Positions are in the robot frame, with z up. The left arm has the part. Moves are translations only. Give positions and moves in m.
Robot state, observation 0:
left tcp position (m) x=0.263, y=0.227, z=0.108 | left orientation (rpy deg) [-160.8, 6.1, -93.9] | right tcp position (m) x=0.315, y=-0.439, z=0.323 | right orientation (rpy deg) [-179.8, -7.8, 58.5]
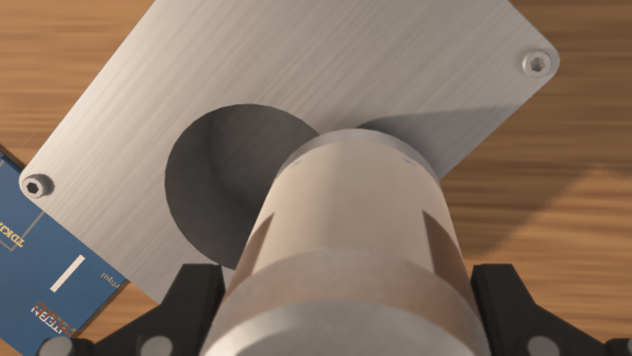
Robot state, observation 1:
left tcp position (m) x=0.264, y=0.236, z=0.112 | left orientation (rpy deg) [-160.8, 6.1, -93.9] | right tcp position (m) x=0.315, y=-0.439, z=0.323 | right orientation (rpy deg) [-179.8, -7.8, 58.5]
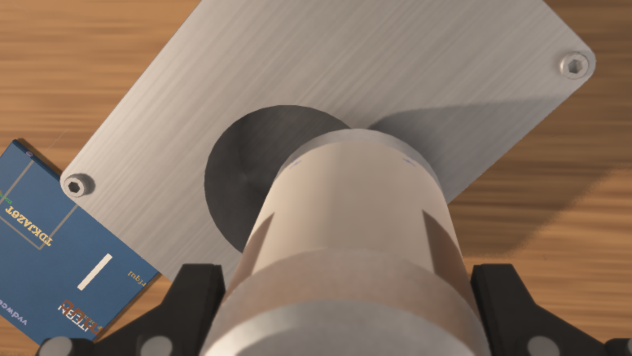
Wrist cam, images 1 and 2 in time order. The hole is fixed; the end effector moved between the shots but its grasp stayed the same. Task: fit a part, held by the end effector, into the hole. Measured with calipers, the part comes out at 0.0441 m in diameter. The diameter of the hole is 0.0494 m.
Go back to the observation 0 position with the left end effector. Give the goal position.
x=0.263, y=0.227, z=0.108
